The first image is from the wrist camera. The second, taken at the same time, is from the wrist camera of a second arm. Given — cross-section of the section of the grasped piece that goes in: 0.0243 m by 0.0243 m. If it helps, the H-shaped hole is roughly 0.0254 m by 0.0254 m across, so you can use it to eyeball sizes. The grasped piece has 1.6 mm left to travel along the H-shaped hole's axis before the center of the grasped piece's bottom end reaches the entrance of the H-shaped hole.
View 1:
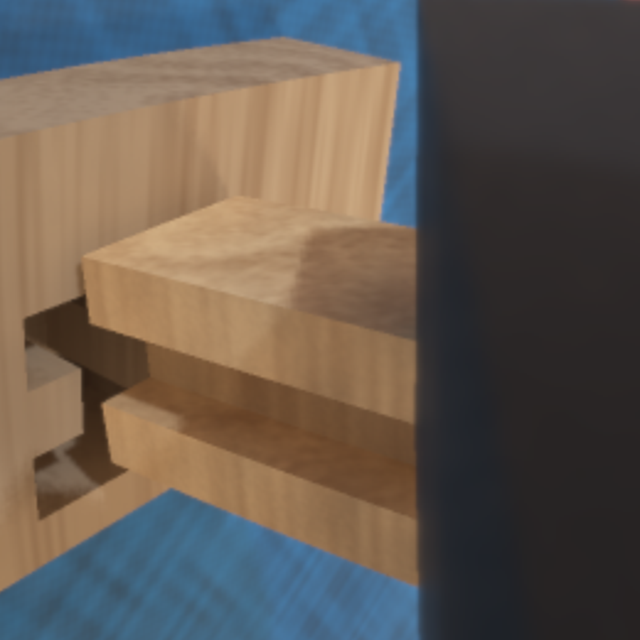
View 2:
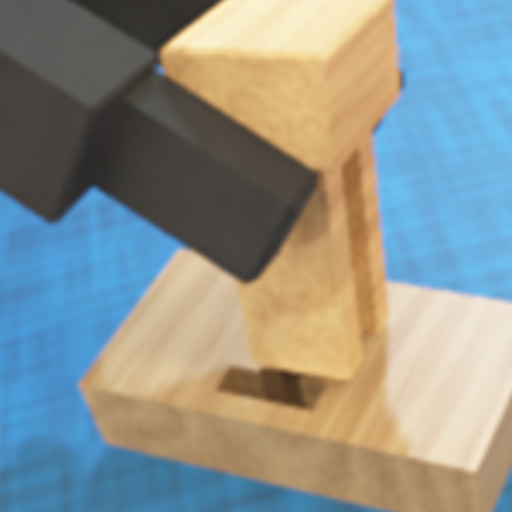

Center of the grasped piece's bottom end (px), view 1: (167, 322)
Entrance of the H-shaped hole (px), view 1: (116, 384)
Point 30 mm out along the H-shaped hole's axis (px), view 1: (326, 492)
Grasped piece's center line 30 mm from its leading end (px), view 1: (386, 386)
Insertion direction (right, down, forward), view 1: [-0.84, -0.35, 0.42]
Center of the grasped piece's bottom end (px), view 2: (322, 343)
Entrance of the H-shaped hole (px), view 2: (286, 361)
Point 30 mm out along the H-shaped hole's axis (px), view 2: (260, 262)
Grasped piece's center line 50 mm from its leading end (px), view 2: (295, 151)
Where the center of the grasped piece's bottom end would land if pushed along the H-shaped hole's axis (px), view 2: (323, 348)
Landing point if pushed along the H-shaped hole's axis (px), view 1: (157, 318)
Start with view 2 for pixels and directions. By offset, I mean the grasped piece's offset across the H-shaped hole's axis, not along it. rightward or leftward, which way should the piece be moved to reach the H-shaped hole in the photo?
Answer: leftward
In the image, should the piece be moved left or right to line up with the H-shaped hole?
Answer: Left
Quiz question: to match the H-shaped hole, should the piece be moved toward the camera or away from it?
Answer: Toward it
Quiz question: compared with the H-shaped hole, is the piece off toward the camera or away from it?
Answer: Away from it
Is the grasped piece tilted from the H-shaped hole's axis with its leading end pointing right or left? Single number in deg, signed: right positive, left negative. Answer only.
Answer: -4.1
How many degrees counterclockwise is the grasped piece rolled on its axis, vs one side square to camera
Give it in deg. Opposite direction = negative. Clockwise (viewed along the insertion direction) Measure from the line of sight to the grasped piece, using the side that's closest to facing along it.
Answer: -28.2
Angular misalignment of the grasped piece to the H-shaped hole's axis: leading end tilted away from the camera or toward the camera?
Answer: Toward
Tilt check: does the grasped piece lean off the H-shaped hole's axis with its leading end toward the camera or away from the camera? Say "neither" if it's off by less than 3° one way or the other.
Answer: Toward
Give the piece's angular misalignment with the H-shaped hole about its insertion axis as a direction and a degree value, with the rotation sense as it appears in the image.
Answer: anticlockwise 2.5 deg
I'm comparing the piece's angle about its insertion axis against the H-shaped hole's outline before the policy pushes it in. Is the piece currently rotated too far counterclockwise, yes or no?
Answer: Yes.
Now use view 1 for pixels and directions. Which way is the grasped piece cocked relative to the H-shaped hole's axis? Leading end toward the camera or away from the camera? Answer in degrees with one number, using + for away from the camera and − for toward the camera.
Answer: 4.3
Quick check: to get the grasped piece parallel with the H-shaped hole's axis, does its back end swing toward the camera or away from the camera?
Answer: Away
